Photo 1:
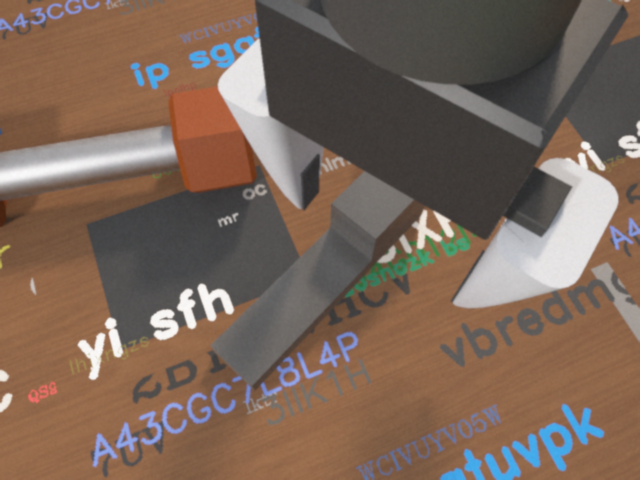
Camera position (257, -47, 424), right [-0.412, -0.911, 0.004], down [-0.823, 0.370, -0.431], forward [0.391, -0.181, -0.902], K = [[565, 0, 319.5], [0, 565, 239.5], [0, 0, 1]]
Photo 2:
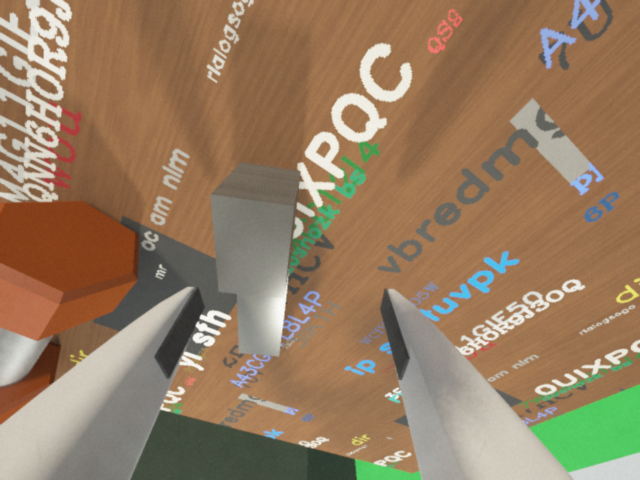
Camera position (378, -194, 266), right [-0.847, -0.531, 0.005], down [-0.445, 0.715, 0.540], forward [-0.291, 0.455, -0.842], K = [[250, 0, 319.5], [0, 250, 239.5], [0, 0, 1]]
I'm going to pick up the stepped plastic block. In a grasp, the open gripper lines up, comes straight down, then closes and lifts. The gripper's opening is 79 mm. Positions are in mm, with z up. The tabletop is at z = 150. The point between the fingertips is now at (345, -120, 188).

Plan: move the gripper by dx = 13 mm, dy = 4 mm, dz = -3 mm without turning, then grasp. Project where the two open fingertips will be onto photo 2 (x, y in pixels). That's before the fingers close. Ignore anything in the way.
(172, 285) and (352, 287)

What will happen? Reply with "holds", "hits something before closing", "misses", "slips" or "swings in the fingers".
holds

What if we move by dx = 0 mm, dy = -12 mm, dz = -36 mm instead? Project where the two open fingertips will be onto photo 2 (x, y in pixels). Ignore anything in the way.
(235, 234) and (381, 236)

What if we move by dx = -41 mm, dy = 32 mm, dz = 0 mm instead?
(257, 361) and (402, 361)
